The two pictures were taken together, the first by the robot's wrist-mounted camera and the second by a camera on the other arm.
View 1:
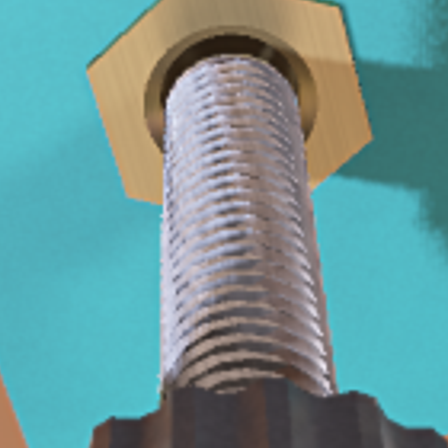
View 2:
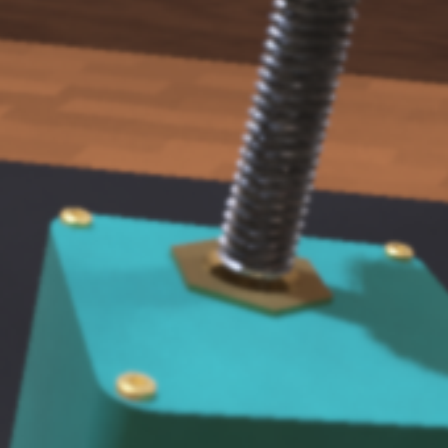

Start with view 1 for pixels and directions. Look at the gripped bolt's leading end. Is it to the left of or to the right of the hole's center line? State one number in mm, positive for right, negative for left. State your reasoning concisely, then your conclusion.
Tip at [231, 112], hole at [230, 105]
Gap along the axis ≈ 1.8 mm
Pushed straight in, it lands at [231, 105]
Its miss has a component of 0.5 px right
Scale that way ≈ 8.58 px/mm
Offset = 0.5 / 8.58 = 0.1 mm
So: +0.1
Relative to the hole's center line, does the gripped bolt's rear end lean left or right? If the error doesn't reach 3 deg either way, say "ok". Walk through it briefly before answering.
Tip at [231, 112]
50 mm back along its center line: [246, 357]
If it were straight, that would be at [246, 358]
The difference has a component of 0.1 px right
At about 10.96 px/mm, that's 0.1 / 10.96 = 0.0 mm
Its rear end leans asin(0.0 / 50) = 0° that way
So: ok
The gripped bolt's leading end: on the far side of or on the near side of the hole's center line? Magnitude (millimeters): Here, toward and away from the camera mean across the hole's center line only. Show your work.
View 1: tip at [231, 112], hole at [230, 105]
View 2: tip at [254, 262], hole at [251, 270]
Let g be the gap along the axis, d the offset away from view 1's camera, and s the offset to the right in view 1
s ≈ 0.1 mm
In view 1 it looks 0.9 mm out along the axis: 0.45 g + 0.9 d = 0.9
In view 2 it looks 1.7 mm out along the axis: 0.92 g - 0.38 d + 0.06 s = 1.7
Solving: g = 1.9 mm, d = 0.1 mm
So: 0.1 mm to the far side
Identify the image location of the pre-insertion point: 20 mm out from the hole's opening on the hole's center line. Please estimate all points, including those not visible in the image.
[235, 188]
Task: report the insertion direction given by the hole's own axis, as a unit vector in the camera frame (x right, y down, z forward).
[0.02, -0.43, 0.90]
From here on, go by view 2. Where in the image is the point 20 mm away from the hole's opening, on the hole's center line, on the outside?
[274, 178]
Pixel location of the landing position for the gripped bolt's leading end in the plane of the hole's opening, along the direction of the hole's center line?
[252, 271]
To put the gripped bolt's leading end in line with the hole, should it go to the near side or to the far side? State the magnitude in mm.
0.1 mm to the far side
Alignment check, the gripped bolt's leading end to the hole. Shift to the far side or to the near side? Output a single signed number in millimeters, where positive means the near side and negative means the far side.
-0.1
